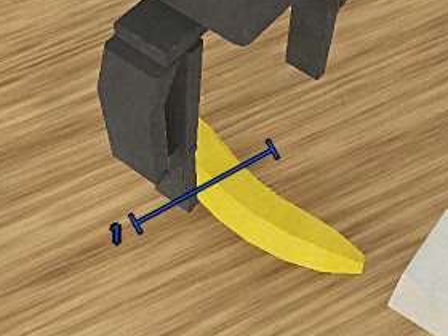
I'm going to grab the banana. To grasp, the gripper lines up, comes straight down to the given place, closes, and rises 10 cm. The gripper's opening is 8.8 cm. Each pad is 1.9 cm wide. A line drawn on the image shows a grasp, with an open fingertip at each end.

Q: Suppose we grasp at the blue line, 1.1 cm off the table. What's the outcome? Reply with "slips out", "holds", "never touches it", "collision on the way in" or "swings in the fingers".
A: holds
